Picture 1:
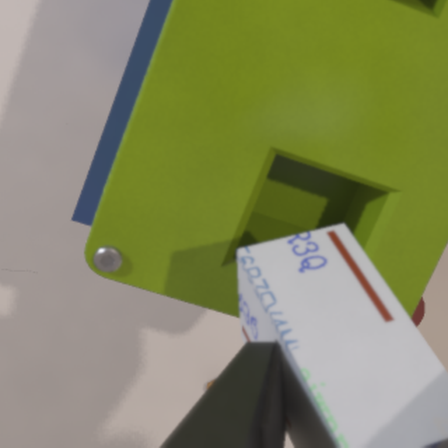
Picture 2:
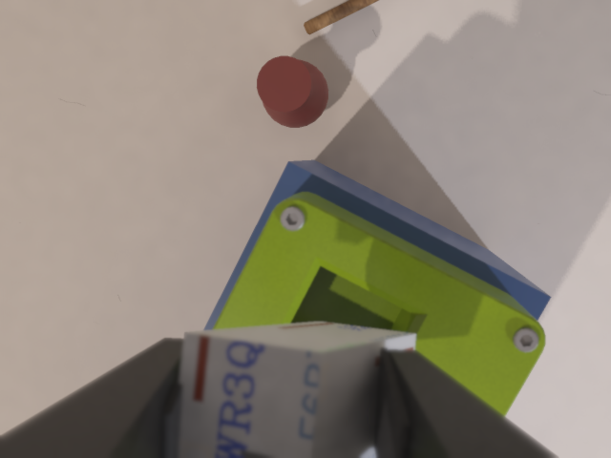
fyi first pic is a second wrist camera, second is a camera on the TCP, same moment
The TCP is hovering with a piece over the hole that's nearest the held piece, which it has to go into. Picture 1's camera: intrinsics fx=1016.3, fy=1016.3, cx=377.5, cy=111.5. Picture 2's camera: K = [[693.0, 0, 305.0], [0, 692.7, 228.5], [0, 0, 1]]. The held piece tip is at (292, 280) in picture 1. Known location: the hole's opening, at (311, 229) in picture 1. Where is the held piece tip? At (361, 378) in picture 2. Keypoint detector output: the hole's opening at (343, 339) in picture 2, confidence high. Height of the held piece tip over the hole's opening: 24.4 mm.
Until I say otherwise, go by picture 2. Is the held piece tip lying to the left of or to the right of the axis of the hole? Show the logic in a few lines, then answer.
Tip at (361, 378), hole at (343, 339)
Gap along the axis ≈ 24.4 mm
Pushed straight in, it lands at (362, 347)
Its miss has a component of 19.9 px to the right
Scale that way ≈ 4.01 px/mm
Offset = 19.9 / 4.01 = 5.0 mm
Answer: right

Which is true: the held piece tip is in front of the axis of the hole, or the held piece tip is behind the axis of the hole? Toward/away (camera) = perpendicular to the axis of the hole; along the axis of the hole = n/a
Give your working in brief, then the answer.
Picture 2: tip at (361, 378), hole at (343, 339)
Picture 1: tip at (292, 280), hole at (311, 229)
Let g be the gap along the axis, d the offset away from picture 2's camera, and s the offset to the right in picture 2
s ≈ 5.0 mm
In picture 2 it looks 7.7 mm out along the axis: 0.26 g + 0.96 d - 0.05 s = 7.7
In picture 1 it looks 9.4 mm out along the axis: 0.46 g - 0.89 d - 0.06 s = 9.4
Solving: g = 24.3 mm, d = 1.7 mm
Answer: behind

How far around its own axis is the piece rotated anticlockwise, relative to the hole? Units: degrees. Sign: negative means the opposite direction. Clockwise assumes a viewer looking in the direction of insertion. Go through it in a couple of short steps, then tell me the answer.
Across its tip, its midline runs from (357, 429) to (366, 327)
Matched to the hole, that would run from (338, 421) to (385, 334)
So it's rolled about 24° anticlockwise
Answer: 24

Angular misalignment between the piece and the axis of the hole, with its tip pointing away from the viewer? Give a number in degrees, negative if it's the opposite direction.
10

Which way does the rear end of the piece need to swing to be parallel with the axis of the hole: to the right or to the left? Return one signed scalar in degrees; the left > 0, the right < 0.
-18

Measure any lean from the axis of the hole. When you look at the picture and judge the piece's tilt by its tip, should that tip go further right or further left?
The tip should go further left.
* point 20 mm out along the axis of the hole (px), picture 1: (316, 275)
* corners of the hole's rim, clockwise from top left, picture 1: (276, 157), (391, 196), (344, 297), (232, 262)
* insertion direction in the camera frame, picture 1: [-0.11, -0.35, 0.93]
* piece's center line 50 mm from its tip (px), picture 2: (259, 413)
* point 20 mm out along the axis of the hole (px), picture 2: (340, 362)
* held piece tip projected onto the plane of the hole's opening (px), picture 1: (288, 224)
